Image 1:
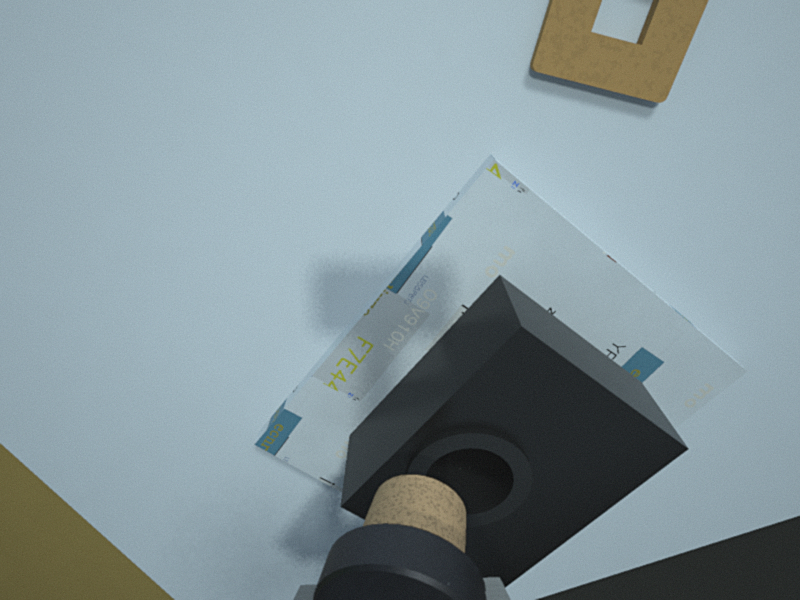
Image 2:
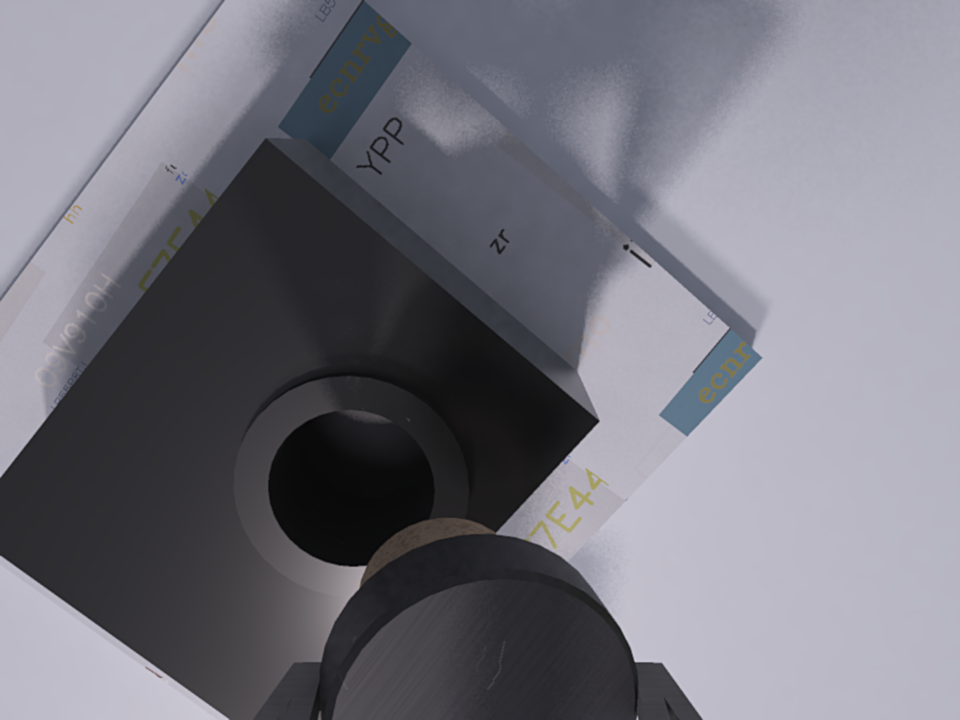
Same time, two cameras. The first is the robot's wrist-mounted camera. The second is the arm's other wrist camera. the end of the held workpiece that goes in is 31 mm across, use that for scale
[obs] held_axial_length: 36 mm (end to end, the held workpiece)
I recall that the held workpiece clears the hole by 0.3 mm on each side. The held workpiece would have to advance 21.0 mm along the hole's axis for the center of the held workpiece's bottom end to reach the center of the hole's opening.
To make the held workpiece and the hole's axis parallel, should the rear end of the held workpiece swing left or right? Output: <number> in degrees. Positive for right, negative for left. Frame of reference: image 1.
+12
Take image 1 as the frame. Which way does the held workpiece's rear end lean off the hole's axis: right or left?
left
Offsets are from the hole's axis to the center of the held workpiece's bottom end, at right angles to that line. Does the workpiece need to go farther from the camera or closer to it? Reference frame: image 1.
Farther from the camera, by 12 mm.
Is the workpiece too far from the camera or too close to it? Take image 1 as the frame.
Too close to the camera, by 12 mm.
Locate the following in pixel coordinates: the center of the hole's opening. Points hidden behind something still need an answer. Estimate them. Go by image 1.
(468, 482)
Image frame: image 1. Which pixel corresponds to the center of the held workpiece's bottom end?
(419, 509)
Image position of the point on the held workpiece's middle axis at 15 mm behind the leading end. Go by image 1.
(410, 551)
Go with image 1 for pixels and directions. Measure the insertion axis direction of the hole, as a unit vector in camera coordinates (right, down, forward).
[0.00, -0.44, 0.90]
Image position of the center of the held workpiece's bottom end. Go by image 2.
(441, 596)
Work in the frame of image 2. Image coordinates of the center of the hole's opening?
(351, 490)
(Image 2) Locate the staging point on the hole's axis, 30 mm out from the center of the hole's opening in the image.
(326, 559)
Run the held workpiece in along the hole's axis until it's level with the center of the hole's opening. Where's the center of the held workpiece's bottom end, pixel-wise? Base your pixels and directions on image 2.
(445, 544)
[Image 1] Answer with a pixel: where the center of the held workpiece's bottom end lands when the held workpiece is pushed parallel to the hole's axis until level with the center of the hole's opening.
(417, 460)
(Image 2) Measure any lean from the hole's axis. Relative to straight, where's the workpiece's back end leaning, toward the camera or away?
It's leaning toward the camera.
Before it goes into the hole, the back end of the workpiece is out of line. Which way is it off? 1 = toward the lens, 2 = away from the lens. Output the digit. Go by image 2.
1
